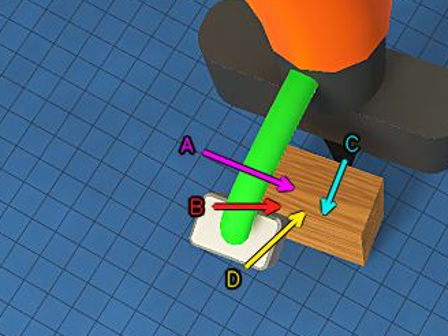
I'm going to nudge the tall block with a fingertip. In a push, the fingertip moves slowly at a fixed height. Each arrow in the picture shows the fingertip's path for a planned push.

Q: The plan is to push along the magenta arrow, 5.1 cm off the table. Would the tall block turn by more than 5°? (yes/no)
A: no
